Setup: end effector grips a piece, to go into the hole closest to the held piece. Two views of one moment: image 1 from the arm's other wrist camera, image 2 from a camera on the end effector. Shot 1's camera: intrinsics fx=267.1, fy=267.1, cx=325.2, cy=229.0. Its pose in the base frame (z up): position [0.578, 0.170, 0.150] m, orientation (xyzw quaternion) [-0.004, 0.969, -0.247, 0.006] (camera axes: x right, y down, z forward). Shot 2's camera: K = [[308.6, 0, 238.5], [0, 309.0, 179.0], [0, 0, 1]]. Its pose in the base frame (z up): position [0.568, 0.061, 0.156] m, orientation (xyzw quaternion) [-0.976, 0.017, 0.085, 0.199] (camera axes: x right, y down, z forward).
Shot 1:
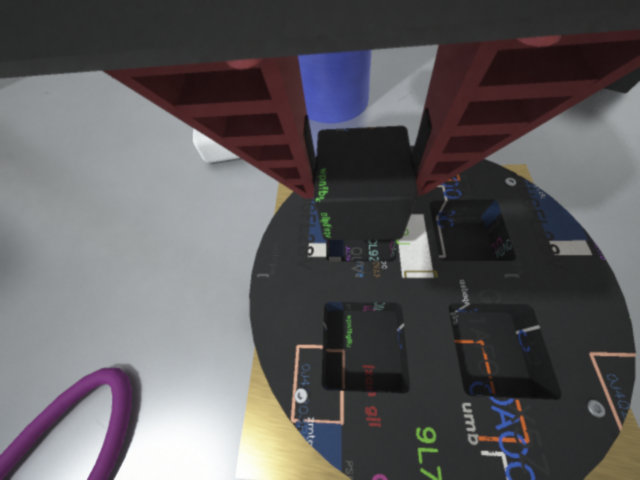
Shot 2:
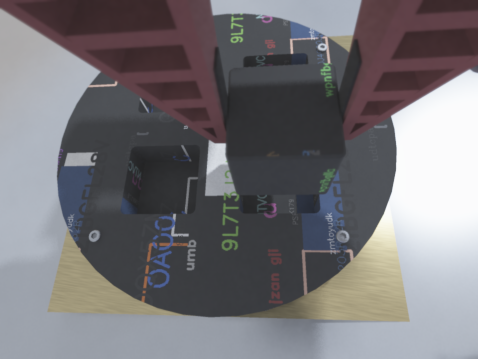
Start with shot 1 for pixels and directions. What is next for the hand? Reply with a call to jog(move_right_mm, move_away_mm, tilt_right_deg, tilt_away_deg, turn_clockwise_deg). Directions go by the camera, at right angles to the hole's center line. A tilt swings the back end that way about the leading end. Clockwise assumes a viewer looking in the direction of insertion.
jog(0.0, -0.1, 0, 0, 0)
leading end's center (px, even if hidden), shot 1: [361, 206]
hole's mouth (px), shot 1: [359, 230]
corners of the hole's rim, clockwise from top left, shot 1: [327, 203], [391, 201], [397, 261], [325, 261]
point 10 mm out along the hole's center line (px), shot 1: [360, 219]
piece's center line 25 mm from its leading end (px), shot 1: [363, 163]
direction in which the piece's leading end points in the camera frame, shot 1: [0.09, 0.47, 0.88]
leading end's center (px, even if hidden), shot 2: [280, 154]
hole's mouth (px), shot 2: [278, 176]
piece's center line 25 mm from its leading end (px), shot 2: [282, 111]
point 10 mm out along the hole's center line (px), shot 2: [279, 165]
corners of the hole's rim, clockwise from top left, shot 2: [241, 143], [314, 141], [320, 213], [239, 213]
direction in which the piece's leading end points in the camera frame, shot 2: [0.09, 0.39, 0.92]
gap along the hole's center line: 19 mm
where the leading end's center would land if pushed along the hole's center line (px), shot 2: [278, 176]
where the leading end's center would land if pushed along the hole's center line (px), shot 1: [359, 229]
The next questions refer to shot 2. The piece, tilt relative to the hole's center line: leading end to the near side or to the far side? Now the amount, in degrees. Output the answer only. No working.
near side, 0.3 degrees
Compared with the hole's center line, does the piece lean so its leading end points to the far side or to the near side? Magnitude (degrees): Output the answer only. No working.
near side, 0.3 degrees
